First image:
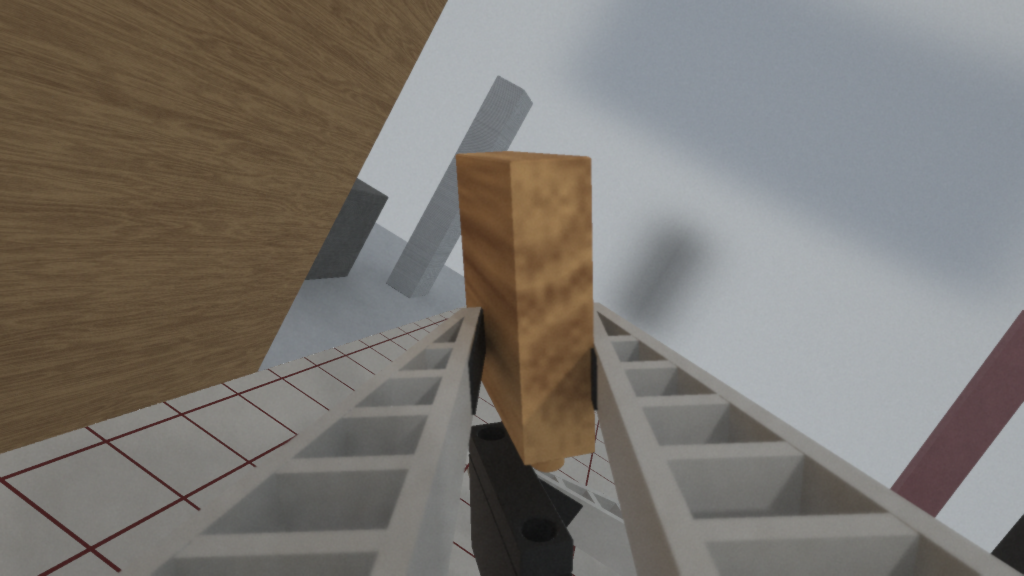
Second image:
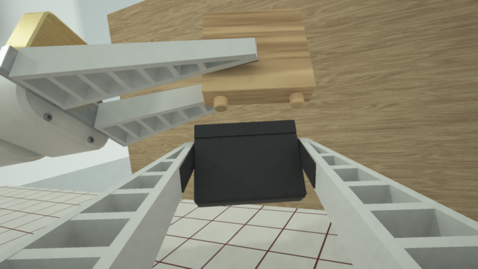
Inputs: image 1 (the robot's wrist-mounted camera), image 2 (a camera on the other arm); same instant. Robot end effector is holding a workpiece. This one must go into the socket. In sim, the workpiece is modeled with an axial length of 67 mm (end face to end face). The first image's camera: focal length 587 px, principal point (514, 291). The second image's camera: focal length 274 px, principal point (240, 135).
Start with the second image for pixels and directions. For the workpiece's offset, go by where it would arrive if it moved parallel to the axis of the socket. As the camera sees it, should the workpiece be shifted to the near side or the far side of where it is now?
the far side
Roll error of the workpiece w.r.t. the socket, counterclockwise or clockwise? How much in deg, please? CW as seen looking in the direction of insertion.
clockwise, 1.3°
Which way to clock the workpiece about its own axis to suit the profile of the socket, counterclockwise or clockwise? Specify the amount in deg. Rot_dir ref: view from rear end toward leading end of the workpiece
counterclockwise, 1.3°
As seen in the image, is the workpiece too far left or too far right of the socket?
Too far right
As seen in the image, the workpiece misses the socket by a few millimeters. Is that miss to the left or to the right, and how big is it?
To the right, 9 mm
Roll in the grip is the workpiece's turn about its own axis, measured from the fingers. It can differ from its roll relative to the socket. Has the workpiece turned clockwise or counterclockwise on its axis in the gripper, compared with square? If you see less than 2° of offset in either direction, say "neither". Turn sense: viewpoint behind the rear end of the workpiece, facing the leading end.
counterclockwise
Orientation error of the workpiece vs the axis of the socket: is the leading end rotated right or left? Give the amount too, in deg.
left, 0.9°
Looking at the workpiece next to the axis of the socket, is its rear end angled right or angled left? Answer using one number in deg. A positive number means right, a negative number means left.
0.9
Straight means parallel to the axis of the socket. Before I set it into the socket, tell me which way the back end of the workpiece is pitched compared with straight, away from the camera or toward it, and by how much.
Away from the camera by 2.3°
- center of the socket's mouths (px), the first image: (512, 473)
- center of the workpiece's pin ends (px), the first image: (522, 422)
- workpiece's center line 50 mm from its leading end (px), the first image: (513, 228)
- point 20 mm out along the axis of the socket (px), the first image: (511, 399)
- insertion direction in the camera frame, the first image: [0.01, 0.96, 0.27]
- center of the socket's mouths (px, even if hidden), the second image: (244, 126)
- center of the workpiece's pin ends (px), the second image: (259, 107)
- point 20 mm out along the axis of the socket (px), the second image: (242, 95)
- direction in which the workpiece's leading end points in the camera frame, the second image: [0.05, 0.90, -0.44]
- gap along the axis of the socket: 9 mm
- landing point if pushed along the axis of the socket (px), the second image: (260, 121)
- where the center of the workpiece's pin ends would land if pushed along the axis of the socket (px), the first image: (522, 452)
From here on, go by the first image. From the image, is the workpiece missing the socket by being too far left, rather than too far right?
No
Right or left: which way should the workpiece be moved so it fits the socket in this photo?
left
